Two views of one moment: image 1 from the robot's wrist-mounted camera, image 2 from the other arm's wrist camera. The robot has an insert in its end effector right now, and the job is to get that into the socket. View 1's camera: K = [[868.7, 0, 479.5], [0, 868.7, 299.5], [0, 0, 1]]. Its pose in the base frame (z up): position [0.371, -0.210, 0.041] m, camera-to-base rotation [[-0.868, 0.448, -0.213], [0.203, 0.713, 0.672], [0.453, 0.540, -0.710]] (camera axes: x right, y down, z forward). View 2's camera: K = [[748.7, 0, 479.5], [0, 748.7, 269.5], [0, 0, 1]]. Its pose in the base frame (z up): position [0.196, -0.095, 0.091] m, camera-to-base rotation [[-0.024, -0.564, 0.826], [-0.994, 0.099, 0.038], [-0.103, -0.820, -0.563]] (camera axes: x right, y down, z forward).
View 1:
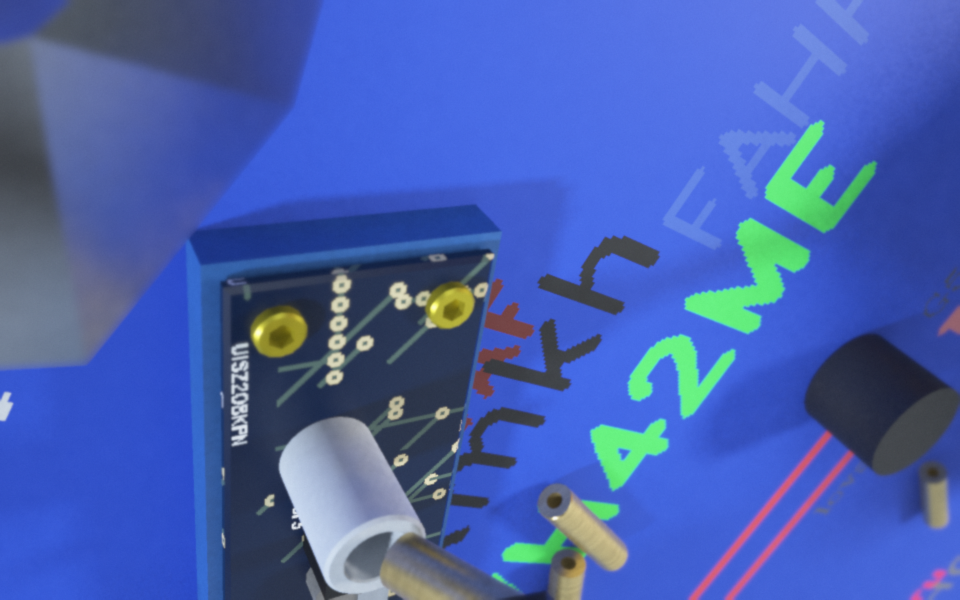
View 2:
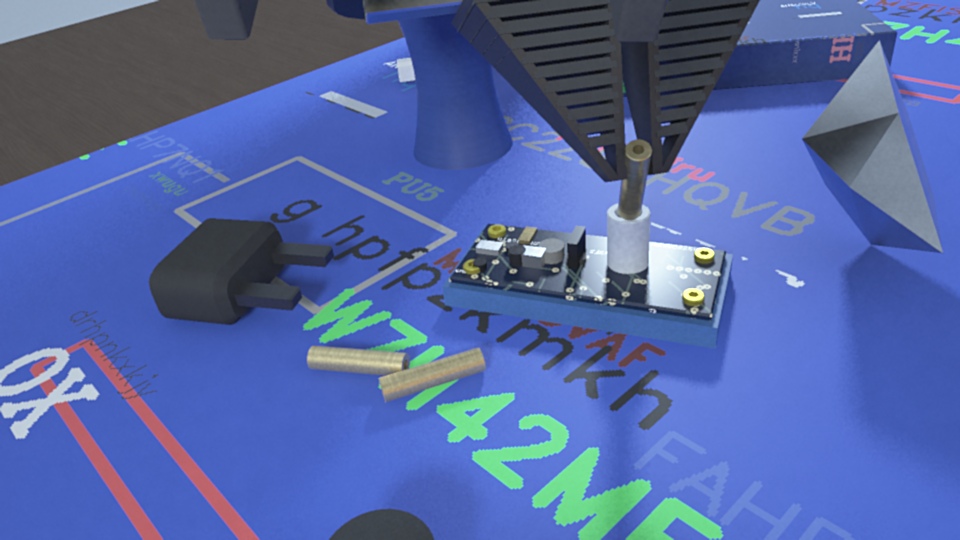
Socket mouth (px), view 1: (377, 557)
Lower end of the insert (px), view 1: (400, 559)
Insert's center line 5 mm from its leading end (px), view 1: (436, 581)
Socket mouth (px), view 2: (628, 211)
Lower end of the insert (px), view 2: (629, 210)
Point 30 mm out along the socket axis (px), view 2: (629, 108)
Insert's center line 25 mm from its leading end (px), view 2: (637, 154)
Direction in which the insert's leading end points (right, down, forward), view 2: [0.09, 0.47, 0.88]
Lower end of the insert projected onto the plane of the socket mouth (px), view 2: (629, 215)
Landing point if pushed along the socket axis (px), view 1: (394, 548)

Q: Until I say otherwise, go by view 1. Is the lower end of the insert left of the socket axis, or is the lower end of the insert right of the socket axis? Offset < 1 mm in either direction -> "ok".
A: Right

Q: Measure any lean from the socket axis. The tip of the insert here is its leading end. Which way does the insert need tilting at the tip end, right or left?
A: Right

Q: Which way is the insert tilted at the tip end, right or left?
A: Left
